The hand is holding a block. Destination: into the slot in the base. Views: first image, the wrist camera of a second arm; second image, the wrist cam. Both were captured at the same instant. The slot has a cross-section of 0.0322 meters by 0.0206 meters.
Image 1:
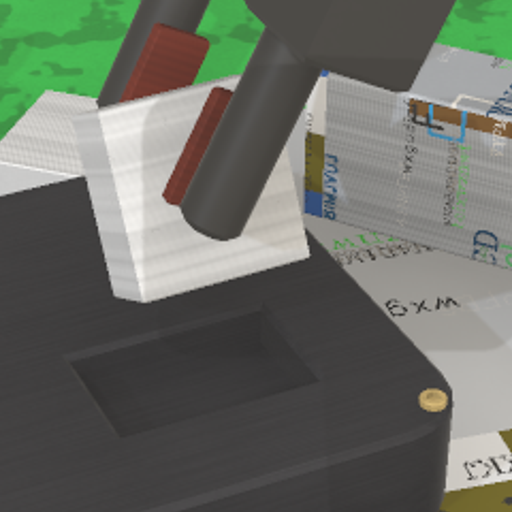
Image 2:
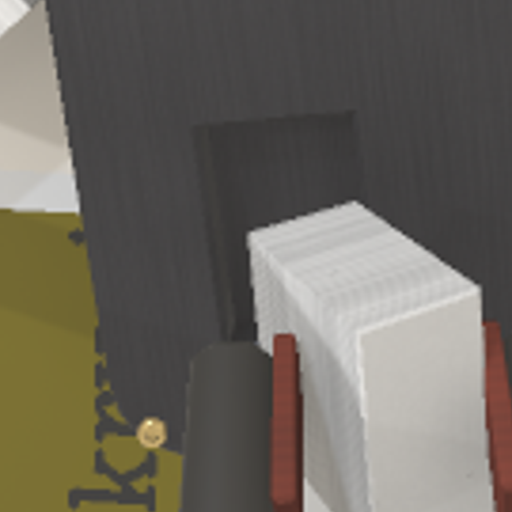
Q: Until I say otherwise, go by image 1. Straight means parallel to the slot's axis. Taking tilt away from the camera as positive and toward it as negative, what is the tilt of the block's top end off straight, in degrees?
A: +26°
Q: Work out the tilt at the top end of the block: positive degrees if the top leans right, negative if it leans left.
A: -12°
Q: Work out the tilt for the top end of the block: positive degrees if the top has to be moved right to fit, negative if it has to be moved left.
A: +12°
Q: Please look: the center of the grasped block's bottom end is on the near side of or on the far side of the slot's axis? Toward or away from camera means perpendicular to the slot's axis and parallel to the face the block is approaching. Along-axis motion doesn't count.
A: Far side
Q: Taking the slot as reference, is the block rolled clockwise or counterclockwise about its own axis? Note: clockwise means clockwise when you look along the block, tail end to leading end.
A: Clockwise
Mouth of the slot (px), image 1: [193, 367]
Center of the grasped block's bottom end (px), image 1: [211, 277]
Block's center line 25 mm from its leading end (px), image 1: [173, 111]
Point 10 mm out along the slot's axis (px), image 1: [192, 312]
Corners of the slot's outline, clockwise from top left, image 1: [69, 357], [260, 305], [320, 377], [120, 433]
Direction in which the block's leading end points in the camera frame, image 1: [0.23, 0.95, 0.19]
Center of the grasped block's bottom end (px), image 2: [310, 314]
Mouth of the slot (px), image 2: [288, 235]
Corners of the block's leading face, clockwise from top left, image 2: [246, 232], [354, 200], [370, 391], [267, 430]
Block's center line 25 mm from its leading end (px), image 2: [415, 415]
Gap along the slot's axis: 13.0 mm
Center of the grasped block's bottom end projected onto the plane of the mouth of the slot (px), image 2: [315, 263]
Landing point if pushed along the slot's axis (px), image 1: [211, 348]
